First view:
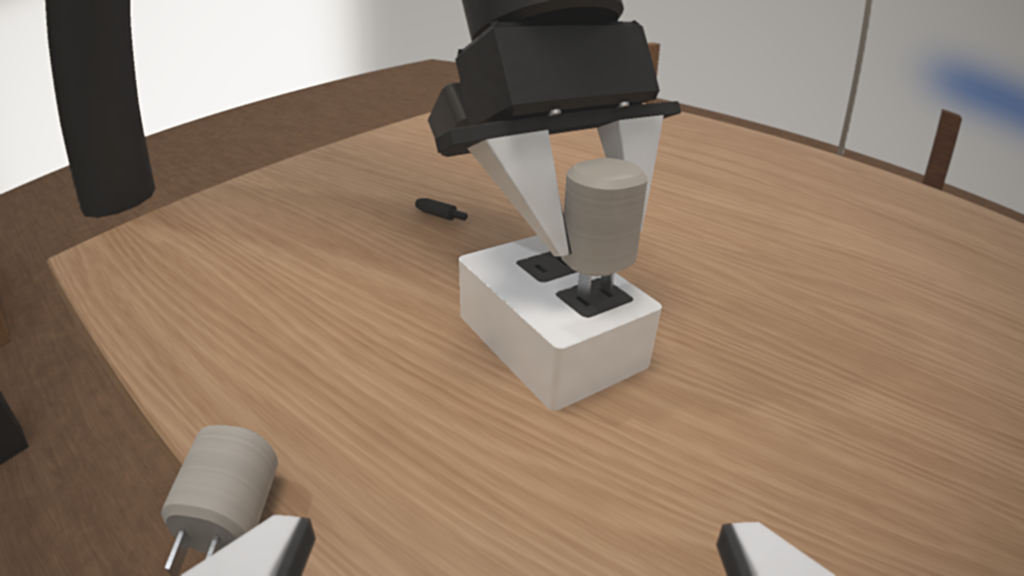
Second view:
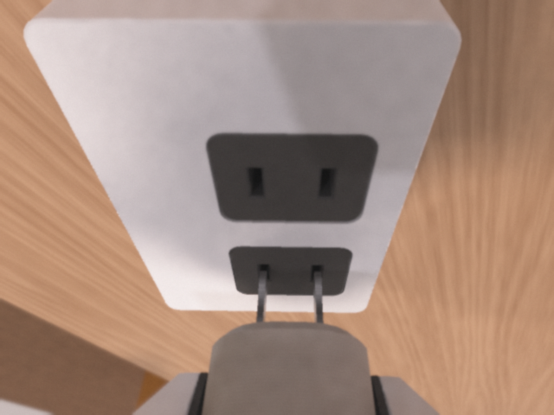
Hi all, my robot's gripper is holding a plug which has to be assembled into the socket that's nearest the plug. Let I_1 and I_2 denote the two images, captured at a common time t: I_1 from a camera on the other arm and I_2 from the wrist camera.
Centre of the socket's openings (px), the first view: (594, 296)
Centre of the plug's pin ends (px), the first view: (594, 293)
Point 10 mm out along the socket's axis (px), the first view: (597, 276)
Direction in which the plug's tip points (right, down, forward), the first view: [-0.03, 0.85, 0.53]
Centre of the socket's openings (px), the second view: (290, 273)
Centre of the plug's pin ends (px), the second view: (290, 276)
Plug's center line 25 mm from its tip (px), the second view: (288, 389)
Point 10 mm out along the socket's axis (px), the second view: (289, 312)
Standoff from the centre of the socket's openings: 1.2 mm
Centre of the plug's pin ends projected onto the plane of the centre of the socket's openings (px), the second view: (290, 272)
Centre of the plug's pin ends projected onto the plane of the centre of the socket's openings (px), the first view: (594, 296)
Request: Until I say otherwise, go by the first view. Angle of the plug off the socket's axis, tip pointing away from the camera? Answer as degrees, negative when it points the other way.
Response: 0
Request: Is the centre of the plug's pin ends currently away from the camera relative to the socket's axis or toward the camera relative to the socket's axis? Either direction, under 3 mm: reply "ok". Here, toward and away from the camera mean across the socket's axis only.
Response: ok
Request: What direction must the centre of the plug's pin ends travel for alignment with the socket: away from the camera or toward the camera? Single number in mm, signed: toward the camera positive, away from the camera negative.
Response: +0.3
